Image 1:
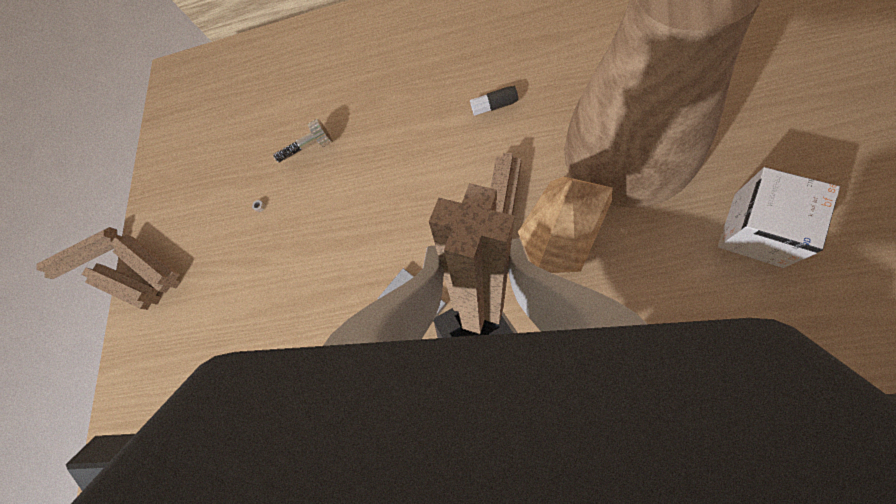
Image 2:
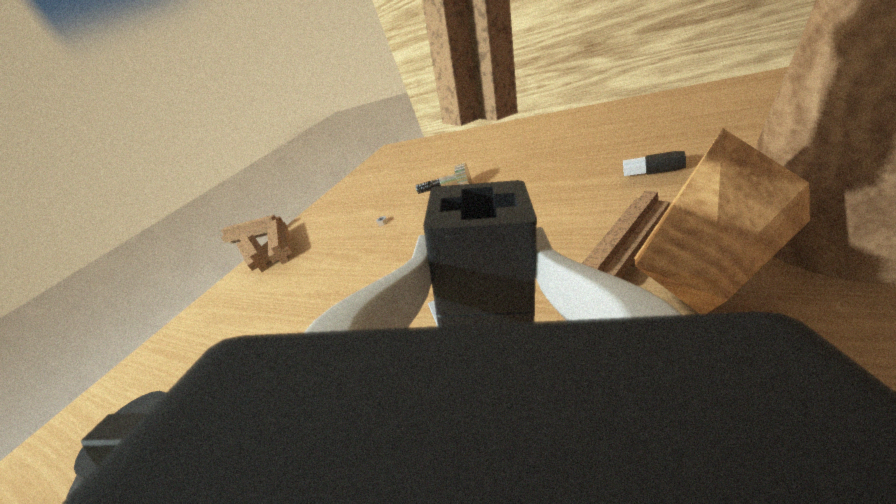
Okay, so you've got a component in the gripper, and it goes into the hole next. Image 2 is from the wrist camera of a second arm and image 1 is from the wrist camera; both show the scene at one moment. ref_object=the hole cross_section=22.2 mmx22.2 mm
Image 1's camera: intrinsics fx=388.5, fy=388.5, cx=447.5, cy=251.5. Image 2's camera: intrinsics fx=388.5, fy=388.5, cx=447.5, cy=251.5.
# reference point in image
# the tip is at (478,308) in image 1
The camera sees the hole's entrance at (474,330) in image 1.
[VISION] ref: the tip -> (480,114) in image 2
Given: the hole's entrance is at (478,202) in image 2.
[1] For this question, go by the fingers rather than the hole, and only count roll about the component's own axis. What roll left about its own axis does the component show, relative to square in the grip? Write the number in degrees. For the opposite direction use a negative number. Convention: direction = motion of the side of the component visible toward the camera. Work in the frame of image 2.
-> 21.7
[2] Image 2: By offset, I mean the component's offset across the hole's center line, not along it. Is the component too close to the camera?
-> No.
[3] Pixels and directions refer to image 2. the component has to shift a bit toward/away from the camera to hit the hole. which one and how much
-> toward, 1.5 mm
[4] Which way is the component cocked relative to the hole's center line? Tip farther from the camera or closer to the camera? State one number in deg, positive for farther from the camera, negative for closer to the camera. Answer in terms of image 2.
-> 0.3
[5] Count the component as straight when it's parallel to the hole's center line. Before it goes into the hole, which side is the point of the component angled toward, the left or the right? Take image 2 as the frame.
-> It's angled toward the right.
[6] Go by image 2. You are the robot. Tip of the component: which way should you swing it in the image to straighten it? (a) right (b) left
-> b
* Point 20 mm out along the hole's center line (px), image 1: (475,317)
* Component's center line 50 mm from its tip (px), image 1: (474,261)
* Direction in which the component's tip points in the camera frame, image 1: [0.09, 0.42, 0.90]
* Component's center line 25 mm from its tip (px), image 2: (466,2)
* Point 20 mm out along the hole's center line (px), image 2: (473,132)
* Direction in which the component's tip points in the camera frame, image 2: [0.17, 0.85, 0.51]
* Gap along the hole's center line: 24.2 mm
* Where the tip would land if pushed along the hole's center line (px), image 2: (484,199)
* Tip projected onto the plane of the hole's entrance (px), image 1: (476,325)
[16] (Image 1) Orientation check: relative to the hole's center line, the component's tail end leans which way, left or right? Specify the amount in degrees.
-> Left, 3.0 degrees
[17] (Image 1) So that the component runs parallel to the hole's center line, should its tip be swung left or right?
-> Left
